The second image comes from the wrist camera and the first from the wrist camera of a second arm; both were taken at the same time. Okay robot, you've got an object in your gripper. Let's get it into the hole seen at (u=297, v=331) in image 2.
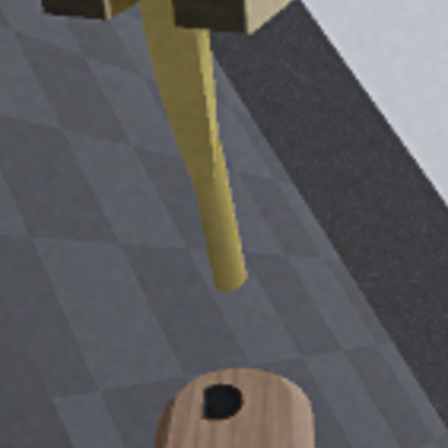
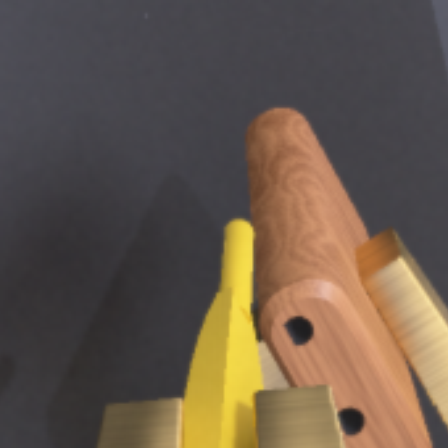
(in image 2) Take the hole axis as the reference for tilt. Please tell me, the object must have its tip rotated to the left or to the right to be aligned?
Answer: To the left.
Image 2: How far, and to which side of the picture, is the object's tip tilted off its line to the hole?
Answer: 5° to the right
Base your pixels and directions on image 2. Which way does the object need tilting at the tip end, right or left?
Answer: Left
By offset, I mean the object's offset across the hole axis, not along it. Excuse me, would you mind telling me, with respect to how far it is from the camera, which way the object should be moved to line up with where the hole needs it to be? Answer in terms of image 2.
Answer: Farther from the camera
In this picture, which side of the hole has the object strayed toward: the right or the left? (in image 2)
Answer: It has strayed toward the left.
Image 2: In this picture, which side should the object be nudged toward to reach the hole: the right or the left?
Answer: It should be nudged toward the right.
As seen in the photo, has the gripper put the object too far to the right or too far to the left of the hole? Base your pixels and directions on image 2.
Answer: It has put it too far to the left.
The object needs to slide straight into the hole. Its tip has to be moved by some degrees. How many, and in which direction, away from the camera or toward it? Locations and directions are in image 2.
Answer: 2 degrees, away from the camera.
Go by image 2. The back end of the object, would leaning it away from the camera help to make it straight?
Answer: No
